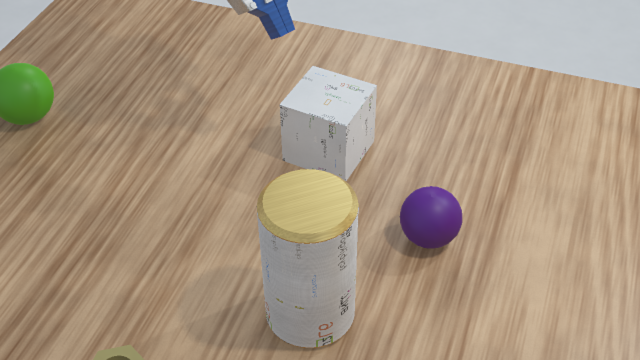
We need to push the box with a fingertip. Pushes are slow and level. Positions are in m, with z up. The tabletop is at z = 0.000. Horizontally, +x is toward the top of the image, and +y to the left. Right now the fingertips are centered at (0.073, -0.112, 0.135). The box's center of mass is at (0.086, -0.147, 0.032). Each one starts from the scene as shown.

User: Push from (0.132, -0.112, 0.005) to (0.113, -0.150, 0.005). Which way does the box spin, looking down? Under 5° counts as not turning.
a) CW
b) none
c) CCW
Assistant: a

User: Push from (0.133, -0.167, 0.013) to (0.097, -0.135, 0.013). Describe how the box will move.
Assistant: It slides, and turns counterclockwise by about 50° (seen from above).

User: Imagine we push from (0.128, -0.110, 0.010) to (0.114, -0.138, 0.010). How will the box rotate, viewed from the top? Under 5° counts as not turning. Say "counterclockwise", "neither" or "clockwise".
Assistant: clockwise

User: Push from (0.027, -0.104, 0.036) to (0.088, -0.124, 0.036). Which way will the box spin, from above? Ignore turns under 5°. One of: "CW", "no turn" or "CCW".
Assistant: CW

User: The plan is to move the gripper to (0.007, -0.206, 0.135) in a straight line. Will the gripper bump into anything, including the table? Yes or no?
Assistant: No

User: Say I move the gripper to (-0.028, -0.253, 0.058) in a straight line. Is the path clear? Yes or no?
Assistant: Yes
